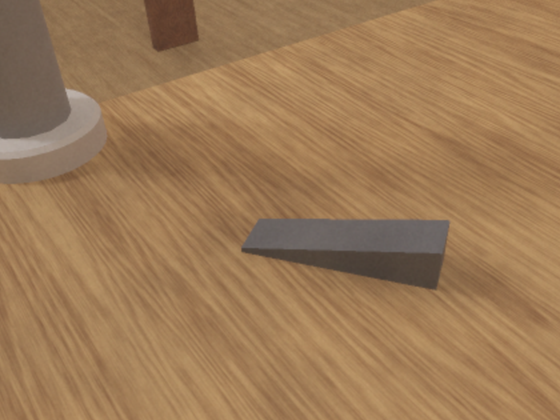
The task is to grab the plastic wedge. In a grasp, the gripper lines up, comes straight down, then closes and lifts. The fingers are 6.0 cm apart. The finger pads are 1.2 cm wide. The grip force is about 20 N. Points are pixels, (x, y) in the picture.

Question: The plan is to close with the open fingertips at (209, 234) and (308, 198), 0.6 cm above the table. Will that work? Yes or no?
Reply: No
